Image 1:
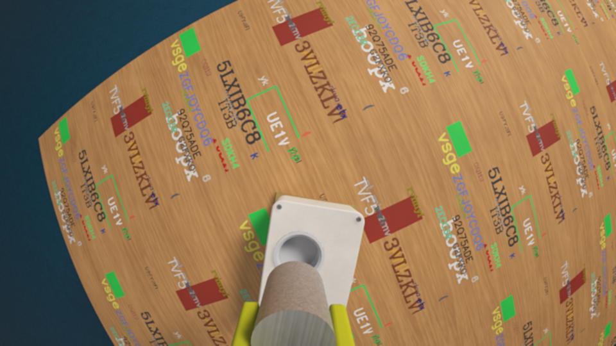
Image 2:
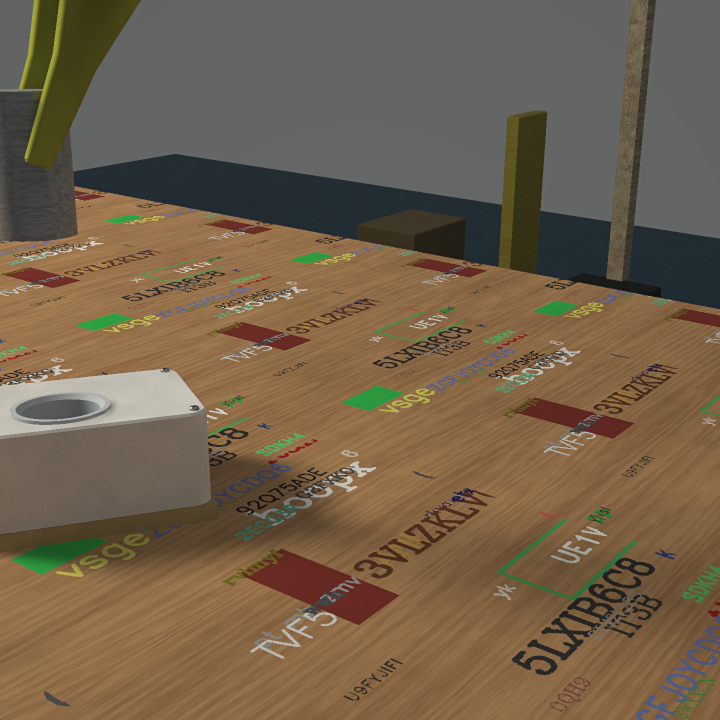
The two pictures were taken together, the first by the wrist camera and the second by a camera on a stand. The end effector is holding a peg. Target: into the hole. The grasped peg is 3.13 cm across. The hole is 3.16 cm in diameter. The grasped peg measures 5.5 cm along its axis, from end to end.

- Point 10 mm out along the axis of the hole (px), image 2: (58, 382)
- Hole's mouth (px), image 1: (298, 256)
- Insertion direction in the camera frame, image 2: [0.01, 0.97, 0.26]
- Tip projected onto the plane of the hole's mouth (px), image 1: (295, 251)
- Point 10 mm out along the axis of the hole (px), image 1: (299, 260)
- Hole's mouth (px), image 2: (60, 406)
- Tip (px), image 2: (36, 235)
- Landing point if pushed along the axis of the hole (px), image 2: (51, 409)
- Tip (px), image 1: (294, 287)
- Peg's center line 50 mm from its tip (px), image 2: (25, 103)
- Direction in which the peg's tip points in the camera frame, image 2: [0.01, 0.97, 0.26]
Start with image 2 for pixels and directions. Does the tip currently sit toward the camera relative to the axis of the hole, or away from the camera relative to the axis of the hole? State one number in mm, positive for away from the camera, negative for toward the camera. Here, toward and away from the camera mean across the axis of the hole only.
-3.6
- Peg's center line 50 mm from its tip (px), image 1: (293, 338)
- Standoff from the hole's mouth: 70.9 mm
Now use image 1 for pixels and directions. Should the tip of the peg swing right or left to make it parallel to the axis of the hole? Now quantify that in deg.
0°
